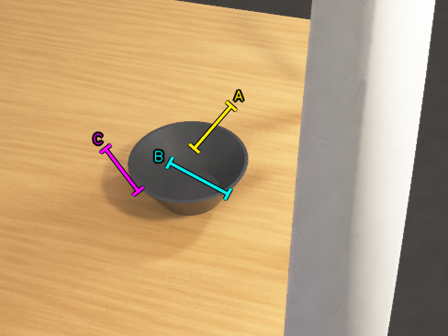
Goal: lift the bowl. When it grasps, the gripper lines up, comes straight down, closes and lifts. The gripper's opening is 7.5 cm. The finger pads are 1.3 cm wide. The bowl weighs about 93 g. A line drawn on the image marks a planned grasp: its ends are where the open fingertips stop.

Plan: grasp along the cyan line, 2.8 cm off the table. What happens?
A finger hits the bowl on the way in.
